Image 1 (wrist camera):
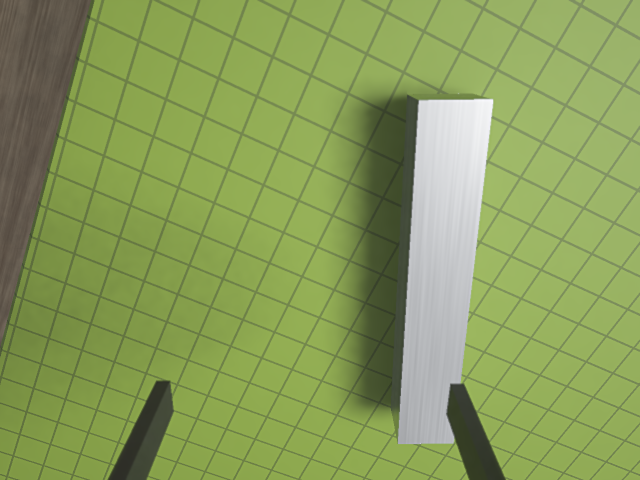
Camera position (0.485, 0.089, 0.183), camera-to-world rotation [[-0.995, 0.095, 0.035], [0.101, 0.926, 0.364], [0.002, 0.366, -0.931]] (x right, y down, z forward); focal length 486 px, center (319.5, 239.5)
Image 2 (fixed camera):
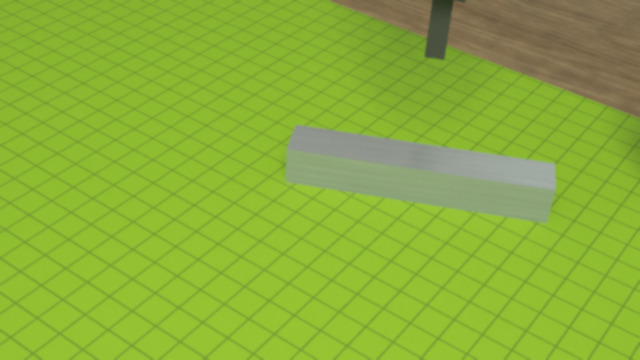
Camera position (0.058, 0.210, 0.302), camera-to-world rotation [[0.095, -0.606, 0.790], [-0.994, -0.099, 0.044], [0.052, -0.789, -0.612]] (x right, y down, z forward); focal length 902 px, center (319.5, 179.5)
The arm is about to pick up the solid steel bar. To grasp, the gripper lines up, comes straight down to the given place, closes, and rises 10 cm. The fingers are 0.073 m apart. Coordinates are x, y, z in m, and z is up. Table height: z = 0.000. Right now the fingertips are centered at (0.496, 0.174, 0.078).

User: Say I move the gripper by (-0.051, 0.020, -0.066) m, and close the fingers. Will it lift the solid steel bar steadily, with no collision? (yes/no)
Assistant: yes
